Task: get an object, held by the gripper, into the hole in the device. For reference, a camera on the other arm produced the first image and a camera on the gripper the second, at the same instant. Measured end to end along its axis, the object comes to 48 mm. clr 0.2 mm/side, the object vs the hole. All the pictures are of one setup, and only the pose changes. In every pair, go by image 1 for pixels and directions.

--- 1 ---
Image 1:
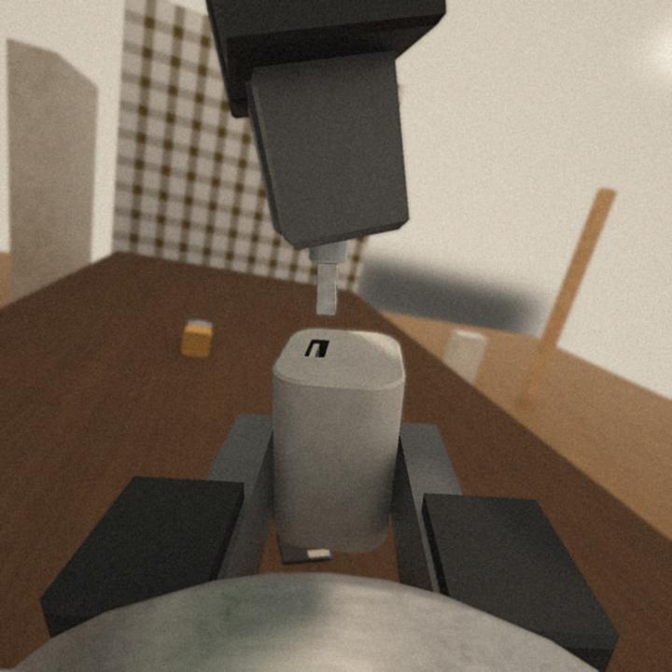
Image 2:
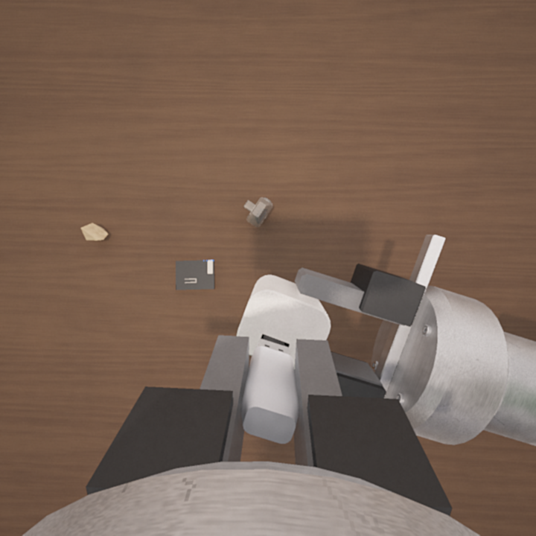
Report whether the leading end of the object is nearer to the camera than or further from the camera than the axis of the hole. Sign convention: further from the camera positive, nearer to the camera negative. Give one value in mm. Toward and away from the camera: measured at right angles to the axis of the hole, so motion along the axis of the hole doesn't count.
1

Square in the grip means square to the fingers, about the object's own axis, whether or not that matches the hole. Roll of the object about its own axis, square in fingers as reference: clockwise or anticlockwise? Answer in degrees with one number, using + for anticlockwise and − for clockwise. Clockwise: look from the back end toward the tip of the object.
-15

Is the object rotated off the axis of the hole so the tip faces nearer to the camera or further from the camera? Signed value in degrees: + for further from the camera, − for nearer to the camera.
0

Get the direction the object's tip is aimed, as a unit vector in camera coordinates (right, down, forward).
[-0.05, 0.94, 0.33]

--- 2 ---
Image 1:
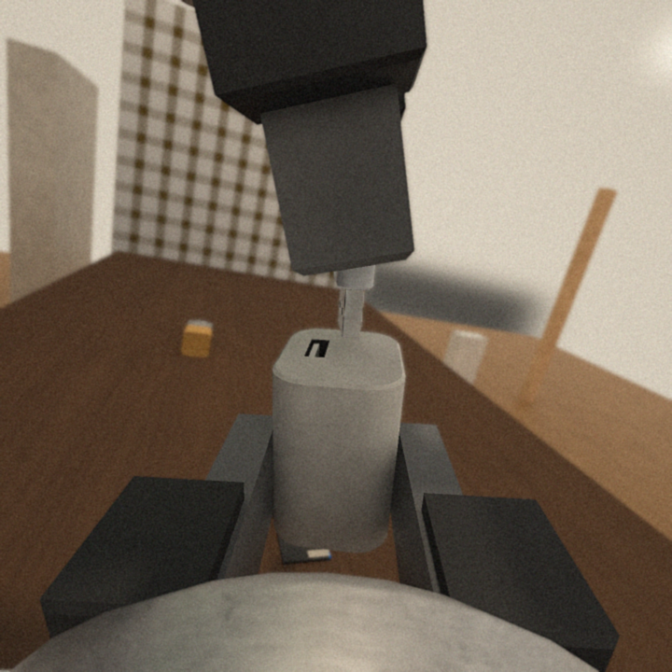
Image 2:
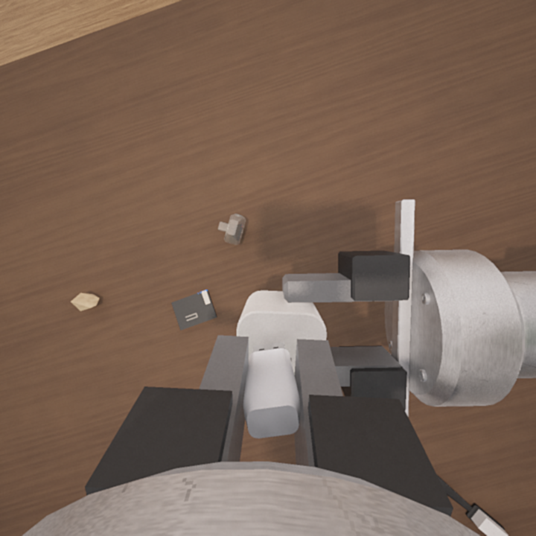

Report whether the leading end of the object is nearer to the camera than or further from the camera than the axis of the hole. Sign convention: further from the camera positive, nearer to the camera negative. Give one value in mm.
2

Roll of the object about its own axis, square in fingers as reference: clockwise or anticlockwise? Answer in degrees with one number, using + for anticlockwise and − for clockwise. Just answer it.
10

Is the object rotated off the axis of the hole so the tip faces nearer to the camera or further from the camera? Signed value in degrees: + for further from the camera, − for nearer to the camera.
2

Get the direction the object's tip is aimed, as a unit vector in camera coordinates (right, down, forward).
[-0.07, 0.93, 0.36]

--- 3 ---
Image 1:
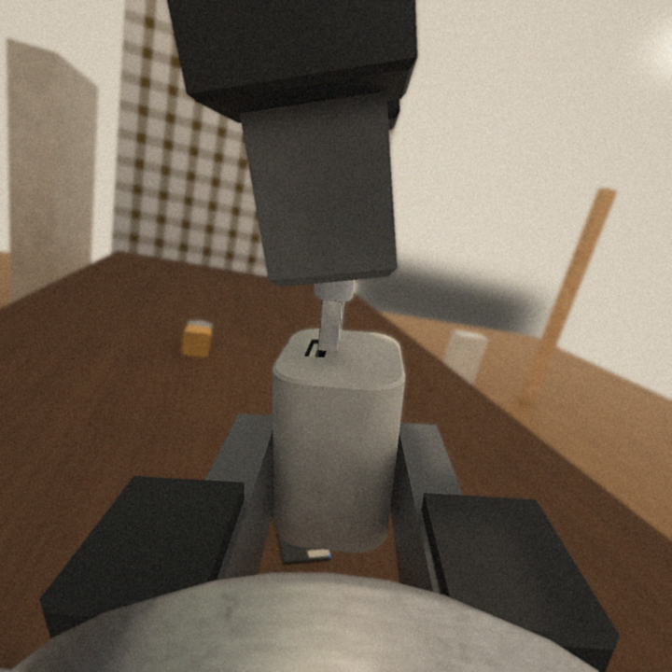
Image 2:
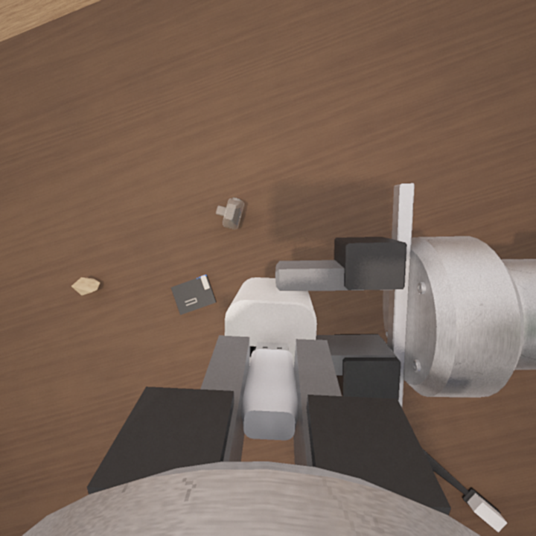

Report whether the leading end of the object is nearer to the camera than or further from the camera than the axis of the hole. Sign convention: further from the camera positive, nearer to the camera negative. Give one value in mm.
-3

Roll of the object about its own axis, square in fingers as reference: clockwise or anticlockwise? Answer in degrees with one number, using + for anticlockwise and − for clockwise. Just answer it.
0

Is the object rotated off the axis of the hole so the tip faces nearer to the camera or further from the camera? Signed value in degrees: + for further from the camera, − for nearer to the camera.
1

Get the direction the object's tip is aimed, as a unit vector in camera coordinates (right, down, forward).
[-0.10, 0.93, 0.35]
